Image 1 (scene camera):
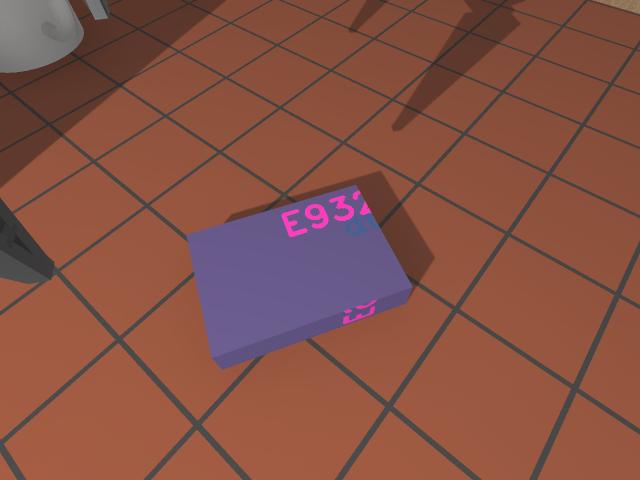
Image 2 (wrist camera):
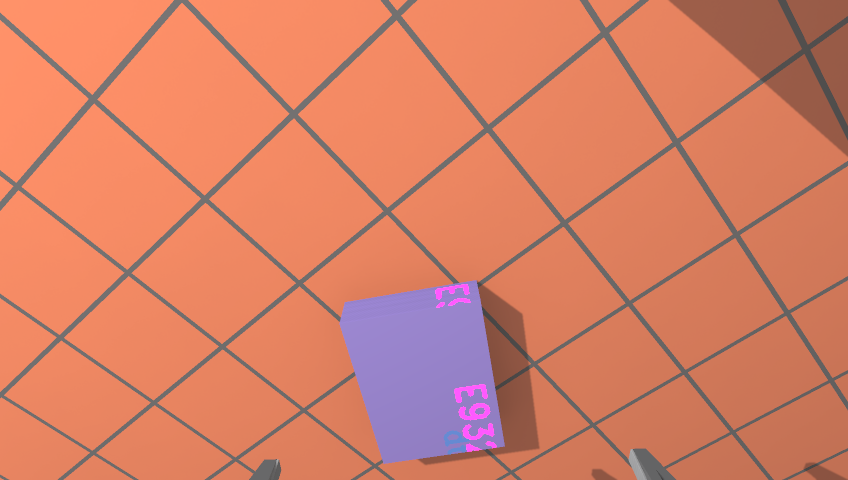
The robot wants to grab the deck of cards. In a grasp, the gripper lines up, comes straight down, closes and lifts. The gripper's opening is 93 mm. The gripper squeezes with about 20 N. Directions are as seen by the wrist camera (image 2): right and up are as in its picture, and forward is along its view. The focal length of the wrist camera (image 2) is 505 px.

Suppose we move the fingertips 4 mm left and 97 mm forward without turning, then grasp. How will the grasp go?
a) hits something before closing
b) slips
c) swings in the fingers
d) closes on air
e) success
e

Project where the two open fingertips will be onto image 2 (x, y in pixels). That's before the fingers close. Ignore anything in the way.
[331, 370] and [533, 364]

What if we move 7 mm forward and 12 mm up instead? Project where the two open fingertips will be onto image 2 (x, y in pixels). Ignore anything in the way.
[287, 412] and [619, 402]

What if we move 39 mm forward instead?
[312, 414] and [583, 406]

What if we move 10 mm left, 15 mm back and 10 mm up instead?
[218, 449] and [611, 437]

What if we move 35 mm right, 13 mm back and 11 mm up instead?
[410, 441] and [797, 429]

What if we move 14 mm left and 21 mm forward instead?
[255, 434] and [557, 425]

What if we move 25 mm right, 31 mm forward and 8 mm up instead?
[382, 397] and [664, 388]
